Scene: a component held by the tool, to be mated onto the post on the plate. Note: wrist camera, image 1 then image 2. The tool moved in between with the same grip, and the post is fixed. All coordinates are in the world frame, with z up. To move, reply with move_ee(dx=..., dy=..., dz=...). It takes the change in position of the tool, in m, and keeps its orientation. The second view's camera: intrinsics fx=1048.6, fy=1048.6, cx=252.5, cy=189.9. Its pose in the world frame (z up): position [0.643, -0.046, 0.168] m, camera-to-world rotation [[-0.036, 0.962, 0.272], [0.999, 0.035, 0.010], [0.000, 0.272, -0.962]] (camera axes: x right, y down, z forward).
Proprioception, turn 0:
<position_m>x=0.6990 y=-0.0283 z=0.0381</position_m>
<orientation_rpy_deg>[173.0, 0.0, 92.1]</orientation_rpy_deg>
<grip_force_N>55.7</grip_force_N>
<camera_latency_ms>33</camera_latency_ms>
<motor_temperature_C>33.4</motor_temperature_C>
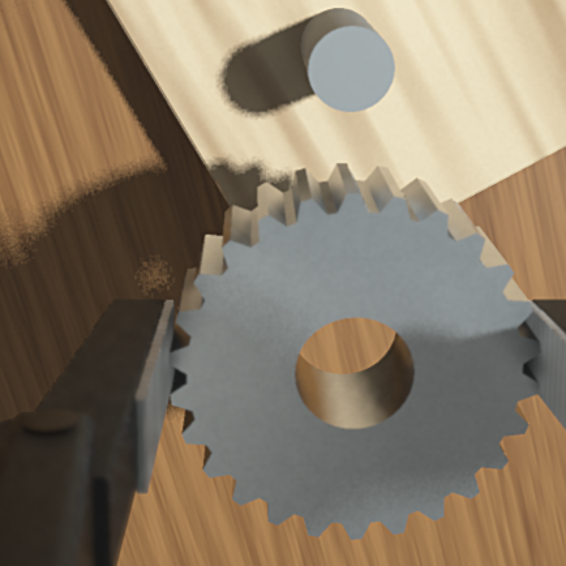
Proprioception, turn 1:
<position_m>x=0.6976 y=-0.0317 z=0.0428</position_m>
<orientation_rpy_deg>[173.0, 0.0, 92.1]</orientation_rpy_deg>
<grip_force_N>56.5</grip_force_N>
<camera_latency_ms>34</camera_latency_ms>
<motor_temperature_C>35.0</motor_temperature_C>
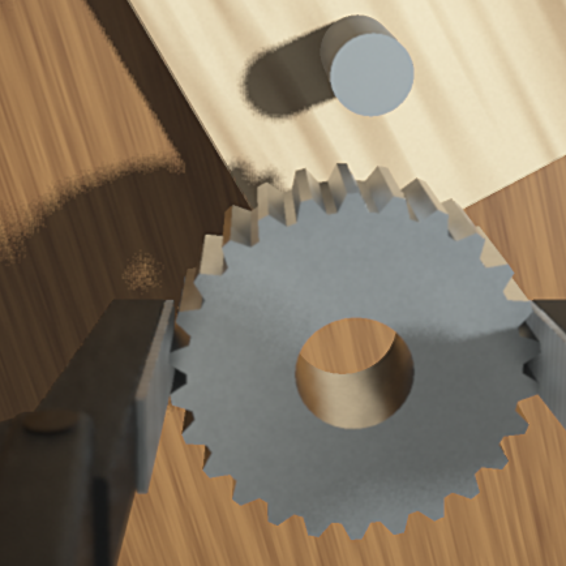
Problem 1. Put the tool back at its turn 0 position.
move_ee(dx=0.0014, dy=0.0034, dz=-0.0047)
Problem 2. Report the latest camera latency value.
34 ms
